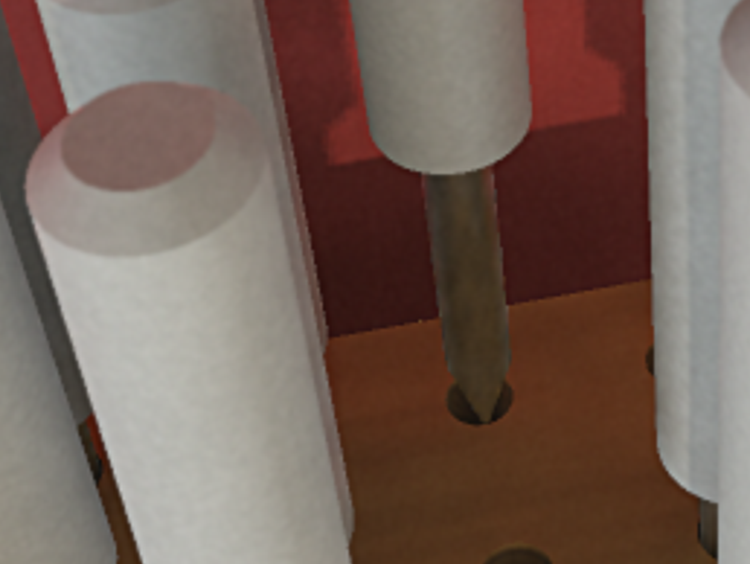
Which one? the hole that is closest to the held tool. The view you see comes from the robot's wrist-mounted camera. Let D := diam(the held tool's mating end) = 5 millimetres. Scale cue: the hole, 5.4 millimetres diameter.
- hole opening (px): (479, 397)
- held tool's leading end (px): (485, 418)
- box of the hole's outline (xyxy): [445, 370, 513, 425]
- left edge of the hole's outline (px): (445, 401)
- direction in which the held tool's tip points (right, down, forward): [0.07, 0.77, 0.64]
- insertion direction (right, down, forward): [0.07, 0.77, 0.64]
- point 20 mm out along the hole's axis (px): (459, 227)
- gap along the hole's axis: 1.3 mm
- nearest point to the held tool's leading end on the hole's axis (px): (478, 387)
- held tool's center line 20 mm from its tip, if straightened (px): (465, 246)
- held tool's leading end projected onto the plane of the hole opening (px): (486, 429)

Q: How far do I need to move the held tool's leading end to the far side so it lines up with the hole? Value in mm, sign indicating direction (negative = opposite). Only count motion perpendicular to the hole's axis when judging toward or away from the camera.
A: +3.1
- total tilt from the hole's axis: 0°
